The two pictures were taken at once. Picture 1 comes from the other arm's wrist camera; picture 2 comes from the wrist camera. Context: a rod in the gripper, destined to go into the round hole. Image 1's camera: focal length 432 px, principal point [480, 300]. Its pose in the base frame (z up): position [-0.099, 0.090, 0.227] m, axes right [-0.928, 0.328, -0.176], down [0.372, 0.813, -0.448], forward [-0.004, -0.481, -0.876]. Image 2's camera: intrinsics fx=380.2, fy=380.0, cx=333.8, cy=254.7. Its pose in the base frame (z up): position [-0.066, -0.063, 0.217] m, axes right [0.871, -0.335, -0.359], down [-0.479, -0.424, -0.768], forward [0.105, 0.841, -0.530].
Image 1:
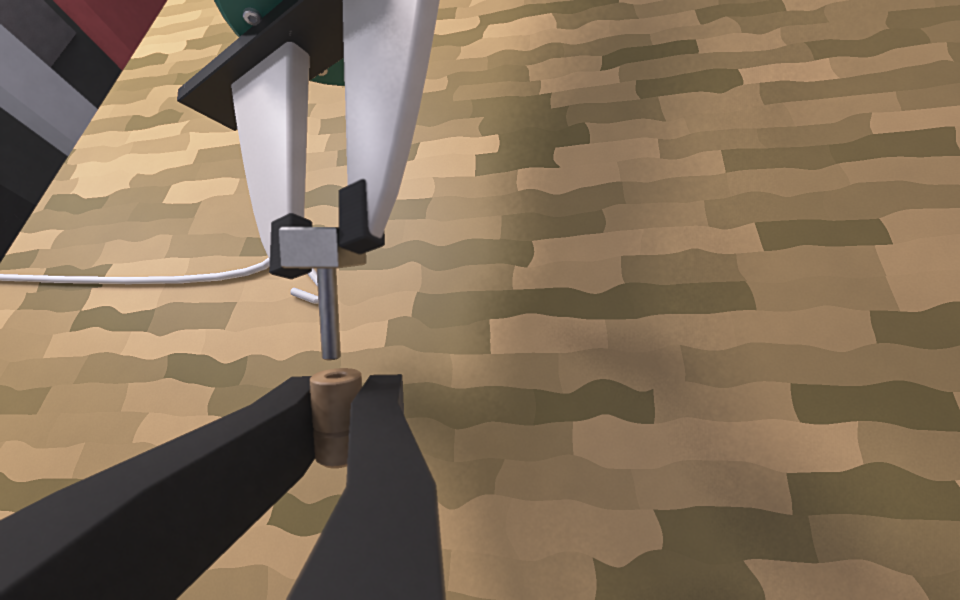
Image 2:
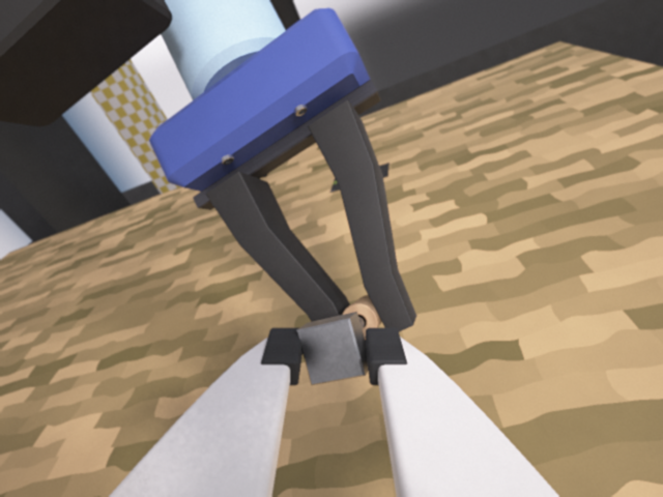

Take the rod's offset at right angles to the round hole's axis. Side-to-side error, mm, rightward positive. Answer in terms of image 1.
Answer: -1 mm
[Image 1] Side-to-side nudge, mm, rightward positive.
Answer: 1 mm
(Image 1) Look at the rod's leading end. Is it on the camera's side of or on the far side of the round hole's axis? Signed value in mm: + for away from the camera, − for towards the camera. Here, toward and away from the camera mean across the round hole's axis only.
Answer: 0
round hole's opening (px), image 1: [336, 375]
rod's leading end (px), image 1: [331, 358]
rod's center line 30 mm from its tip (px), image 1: [325, 244]
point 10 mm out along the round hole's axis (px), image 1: [333, 338]
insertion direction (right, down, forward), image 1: [0.01, 0.99, 0.14]
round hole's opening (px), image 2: [358, 322]
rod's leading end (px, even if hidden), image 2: [357, 323]
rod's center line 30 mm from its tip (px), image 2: [334, 348]
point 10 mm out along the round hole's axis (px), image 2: [352, 328]
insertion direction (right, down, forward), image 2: [0.27, -0.05, 0.96]
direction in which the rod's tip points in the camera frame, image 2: [0.27, -0.05, 0.96]
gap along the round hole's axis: 5 mm
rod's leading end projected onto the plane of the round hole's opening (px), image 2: [360, 320]
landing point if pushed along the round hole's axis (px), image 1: [332, 375]
